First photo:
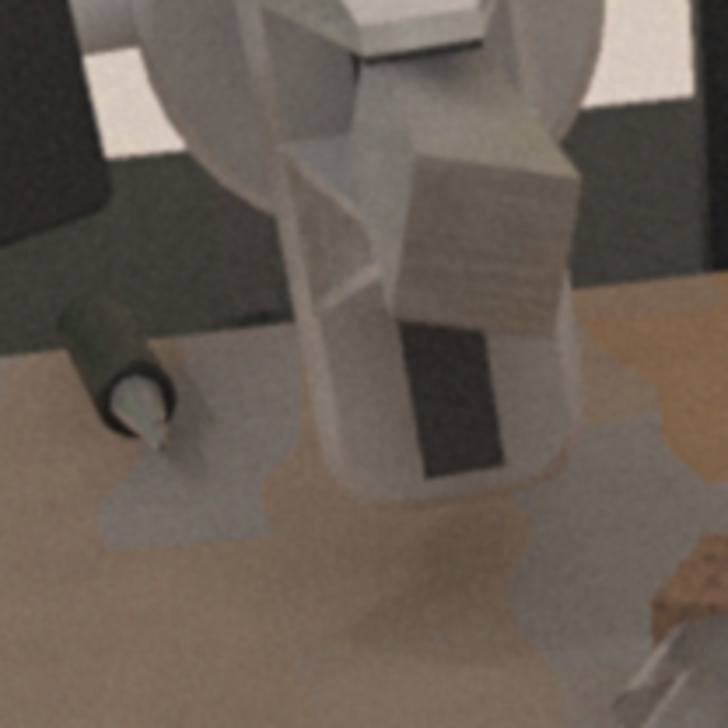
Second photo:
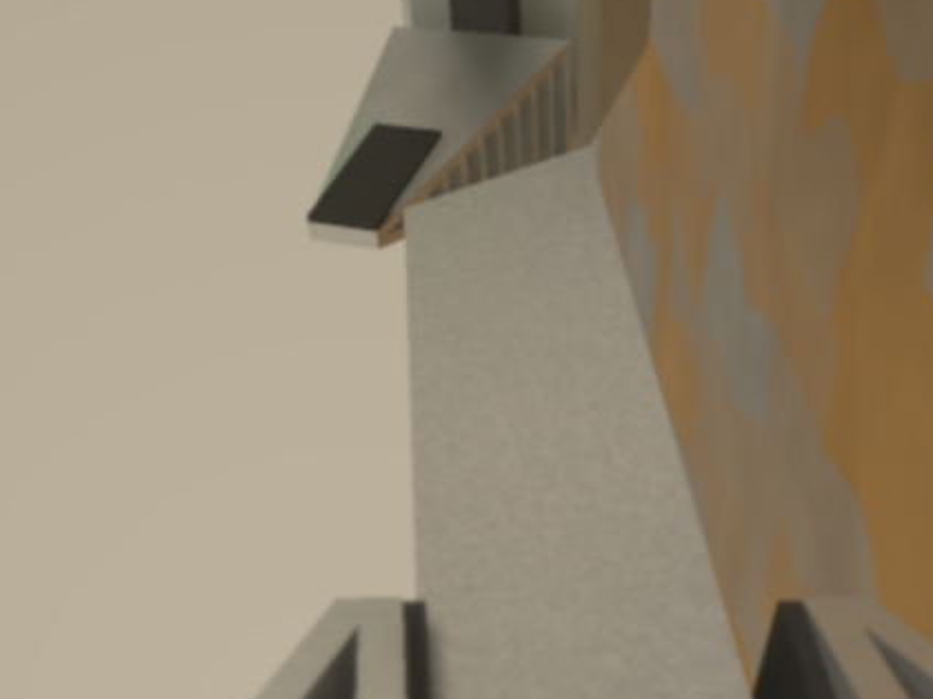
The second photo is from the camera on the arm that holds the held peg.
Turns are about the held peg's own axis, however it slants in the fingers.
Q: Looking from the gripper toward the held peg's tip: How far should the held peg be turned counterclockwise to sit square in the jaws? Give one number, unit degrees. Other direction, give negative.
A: -18
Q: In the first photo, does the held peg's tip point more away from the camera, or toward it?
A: Toward
